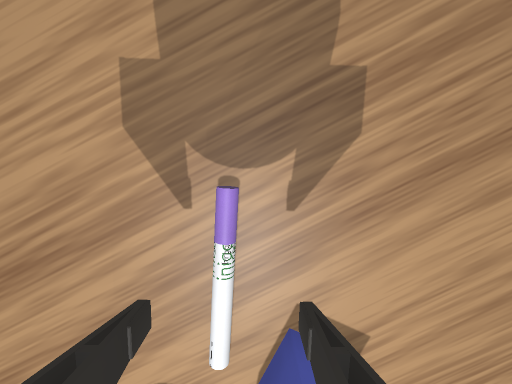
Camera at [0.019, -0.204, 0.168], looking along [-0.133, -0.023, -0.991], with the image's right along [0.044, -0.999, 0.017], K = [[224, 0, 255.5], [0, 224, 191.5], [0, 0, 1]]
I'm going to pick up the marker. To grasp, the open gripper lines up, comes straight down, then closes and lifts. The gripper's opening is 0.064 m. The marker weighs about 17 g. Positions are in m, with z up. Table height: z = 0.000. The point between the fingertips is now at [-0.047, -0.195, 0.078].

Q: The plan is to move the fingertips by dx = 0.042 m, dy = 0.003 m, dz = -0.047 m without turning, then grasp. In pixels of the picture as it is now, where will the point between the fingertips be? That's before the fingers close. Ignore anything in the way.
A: [230, 200]

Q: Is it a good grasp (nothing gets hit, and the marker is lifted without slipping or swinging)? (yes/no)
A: no

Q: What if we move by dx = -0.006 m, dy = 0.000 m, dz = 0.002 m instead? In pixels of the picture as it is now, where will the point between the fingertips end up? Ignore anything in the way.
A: [224, 329]

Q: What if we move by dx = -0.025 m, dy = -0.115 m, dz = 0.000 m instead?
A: [474, 370]
